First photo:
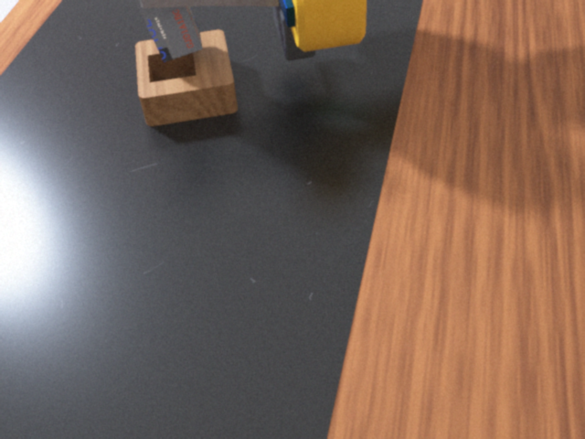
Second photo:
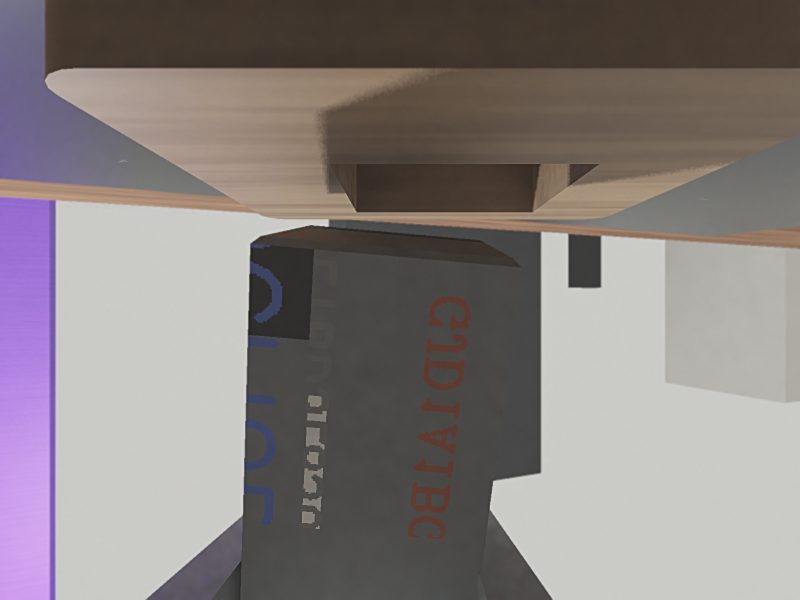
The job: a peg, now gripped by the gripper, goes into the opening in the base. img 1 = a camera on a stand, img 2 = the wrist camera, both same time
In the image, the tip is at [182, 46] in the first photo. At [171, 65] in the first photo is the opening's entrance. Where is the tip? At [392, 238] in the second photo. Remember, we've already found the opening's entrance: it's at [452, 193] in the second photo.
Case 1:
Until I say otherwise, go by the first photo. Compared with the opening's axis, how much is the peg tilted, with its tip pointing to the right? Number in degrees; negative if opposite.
11
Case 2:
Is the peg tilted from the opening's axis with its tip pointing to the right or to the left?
right
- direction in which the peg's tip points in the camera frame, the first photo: [0.26, 0.67, 0.70]
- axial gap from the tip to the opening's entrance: 9 mm
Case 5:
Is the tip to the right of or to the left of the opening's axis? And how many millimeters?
11 mm right
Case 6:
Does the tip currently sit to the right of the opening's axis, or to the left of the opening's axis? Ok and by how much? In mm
11 mm right
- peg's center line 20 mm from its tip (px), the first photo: [172, 24]
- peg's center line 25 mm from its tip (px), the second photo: [379, 396]
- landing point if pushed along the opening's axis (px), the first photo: [184, 55]
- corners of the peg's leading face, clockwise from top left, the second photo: [260, 235], [310, 224], [479, 240], [513, 258]
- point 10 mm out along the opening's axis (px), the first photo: [169, 54]
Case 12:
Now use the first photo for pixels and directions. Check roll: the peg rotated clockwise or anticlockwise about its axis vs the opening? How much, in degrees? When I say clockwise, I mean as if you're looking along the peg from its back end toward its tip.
0 degrees
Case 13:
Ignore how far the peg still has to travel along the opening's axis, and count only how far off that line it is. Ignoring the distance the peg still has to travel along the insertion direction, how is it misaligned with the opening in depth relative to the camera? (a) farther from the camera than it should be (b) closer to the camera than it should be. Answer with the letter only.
a
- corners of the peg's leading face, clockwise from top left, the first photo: [163, 42], [198, 30], [201, 49], [165, 62]
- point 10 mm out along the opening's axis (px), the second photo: [452, 251]
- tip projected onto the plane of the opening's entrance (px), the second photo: [392, 177]
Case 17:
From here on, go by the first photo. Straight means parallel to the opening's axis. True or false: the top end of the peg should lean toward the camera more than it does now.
True
